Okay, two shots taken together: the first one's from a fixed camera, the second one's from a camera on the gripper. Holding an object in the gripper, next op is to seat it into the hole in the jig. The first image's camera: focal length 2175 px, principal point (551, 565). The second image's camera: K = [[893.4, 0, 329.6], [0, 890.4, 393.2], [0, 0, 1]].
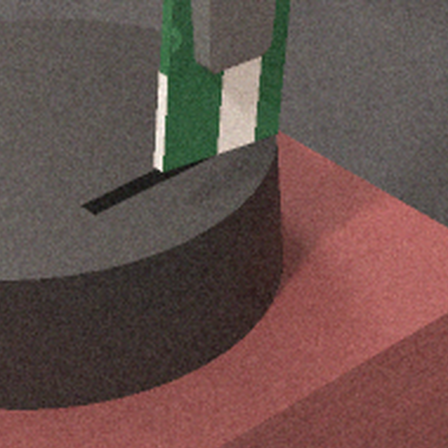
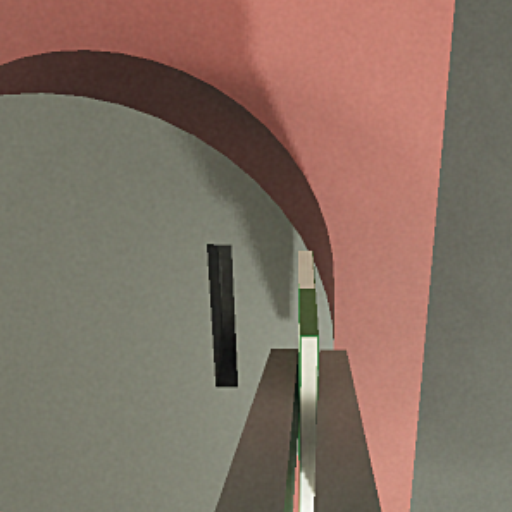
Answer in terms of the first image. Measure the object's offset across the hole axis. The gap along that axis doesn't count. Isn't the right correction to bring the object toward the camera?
No
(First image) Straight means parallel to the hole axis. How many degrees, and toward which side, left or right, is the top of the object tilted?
8 degrees, right
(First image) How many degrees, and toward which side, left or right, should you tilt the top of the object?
8 degrees, left
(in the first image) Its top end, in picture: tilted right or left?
right
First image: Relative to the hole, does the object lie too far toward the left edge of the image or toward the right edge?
It lies too far toward the right edge.
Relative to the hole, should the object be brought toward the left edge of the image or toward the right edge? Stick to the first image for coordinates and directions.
It should be brought toward the left edge.
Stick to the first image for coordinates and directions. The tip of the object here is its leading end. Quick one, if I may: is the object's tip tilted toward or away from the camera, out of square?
Toward
